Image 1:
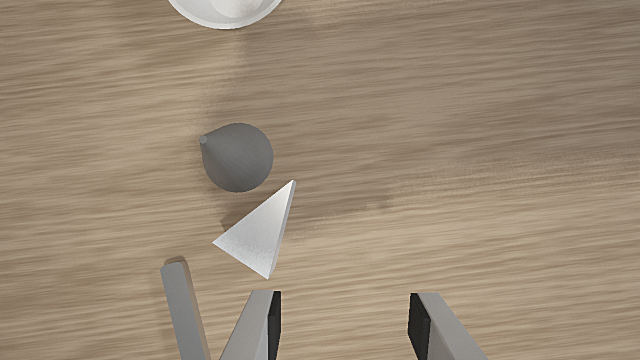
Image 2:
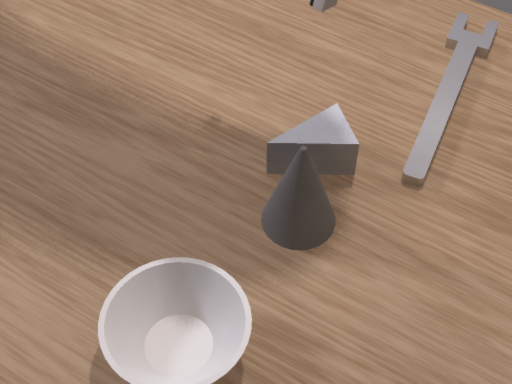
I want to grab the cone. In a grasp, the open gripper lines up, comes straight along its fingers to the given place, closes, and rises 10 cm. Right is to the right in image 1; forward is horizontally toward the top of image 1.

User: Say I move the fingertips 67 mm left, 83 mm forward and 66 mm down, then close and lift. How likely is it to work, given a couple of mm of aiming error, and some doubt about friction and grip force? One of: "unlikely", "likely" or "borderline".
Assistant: unlikely

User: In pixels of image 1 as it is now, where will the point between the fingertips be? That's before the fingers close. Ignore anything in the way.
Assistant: (216, 121)

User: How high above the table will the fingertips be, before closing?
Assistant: 53 mm

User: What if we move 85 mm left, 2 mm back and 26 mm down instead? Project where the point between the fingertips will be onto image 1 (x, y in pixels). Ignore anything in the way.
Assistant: (143, 295)
